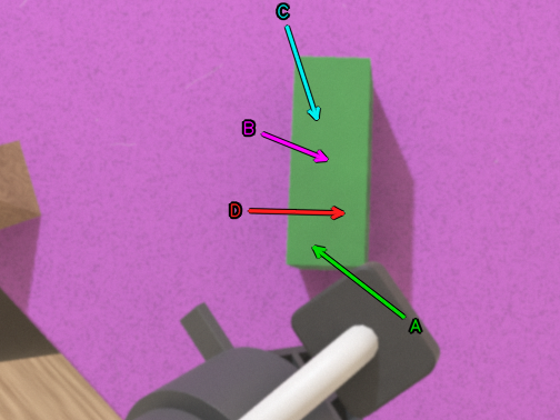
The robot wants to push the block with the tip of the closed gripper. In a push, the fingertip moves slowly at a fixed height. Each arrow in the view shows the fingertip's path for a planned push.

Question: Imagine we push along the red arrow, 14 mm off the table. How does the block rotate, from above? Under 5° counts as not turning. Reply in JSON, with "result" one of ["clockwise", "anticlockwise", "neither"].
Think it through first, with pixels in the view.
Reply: The push goes from (250, 210) to (342, 213).
In the view, it goes mostly right.
The center of mass is at (333, 168). Projected to the push's height, it's at (335, 172).
The push's line passes below the center of mass.
Pushing right, below the center of mass, turns it counterclockwise.
Answer: {"result": "anticlockwise"}
